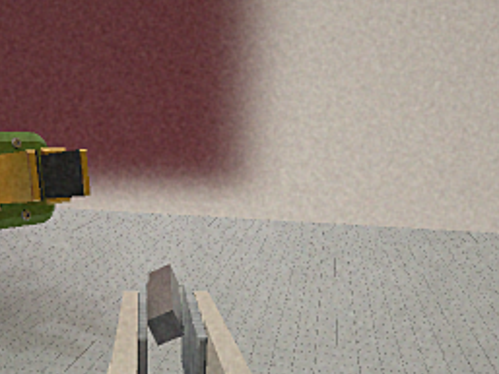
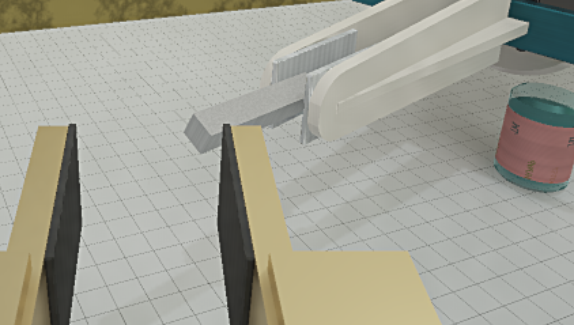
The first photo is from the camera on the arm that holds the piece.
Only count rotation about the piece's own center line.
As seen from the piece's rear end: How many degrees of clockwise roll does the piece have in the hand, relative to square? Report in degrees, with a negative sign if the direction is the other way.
-25
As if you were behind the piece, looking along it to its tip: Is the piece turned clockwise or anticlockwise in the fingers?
Anticlockwise
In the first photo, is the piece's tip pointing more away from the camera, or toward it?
Away
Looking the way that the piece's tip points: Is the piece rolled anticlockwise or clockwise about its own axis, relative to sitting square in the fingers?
Anticlockwise
